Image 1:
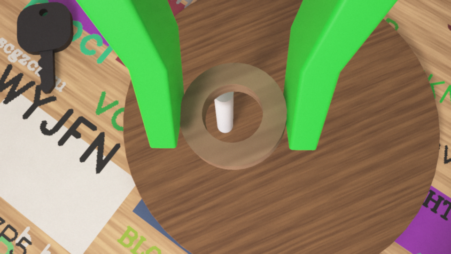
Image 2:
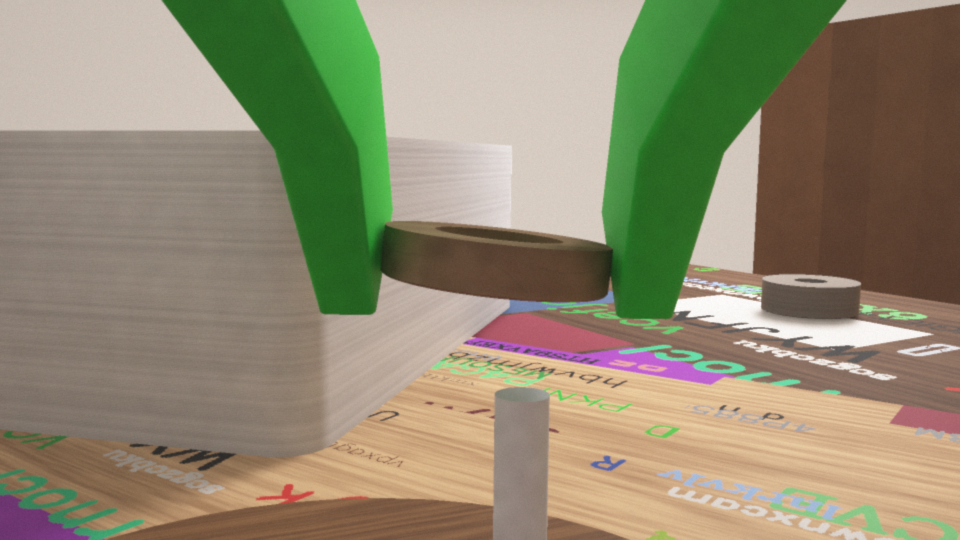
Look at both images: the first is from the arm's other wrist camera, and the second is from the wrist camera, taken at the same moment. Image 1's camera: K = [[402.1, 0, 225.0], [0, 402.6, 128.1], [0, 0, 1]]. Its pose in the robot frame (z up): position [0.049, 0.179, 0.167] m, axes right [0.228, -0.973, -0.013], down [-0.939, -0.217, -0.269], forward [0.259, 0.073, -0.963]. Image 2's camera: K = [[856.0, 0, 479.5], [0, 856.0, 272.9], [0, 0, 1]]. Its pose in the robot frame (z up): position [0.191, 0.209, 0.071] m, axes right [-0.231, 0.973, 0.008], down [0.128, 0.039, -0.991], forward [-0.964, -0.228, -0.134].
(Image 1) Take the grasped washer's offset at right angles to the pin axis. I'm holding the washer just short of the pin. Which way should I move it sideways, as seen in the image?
Left.

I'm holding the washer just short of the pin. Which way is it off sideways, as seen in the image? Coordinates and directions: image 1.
Right.

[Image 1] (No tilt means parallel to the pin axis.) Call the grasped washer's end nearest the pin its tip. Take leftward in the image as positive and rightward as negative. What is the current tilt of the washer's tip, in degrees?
-6°

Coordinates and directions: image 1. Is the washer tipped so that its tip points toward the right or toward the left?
Its tip points toward the right.

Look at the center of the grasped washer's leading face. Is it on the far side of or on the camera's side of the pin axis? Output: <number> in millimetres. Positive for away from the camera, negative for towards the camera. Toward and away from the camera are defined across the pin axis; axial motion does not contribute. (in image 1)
-12.6

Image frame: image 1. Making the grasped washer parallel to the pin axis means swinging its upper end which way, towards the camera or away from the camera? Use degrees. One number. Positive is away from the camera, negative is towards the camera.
1

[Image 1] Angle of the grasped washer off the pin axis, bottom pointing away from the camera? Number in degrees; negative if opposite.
1

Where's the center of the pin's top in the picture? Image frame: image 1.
x=223, y=92

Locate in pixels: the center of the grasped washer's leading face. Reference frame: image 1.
x=234, y=119

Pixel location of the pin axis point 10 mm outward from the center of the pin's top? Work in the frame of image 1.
x=223, y=81

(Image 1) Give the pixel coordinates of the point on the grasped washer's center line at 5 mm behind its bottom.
x=232, y=114

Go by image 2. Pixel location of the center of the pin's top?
x=522, y=394

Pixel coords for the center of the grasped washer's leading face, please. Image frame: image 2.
x=493, y=281

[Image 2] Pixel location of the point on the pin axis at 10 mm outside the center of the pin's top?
x=523, y=311

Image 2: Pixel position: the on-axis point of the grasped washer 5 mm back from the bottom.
x=497, y=244

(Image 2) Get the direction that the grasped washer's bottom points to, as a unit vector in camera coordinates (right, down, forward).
[-0.11, 0.99, 0.12]

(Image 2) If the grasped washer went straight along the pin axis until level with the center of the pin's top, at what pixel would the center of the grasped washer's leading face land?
x=492, y=368

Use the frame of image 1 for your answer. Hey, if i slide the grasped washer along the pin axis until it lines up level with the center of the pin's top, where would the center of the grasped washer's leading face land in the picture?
x=233, y=129
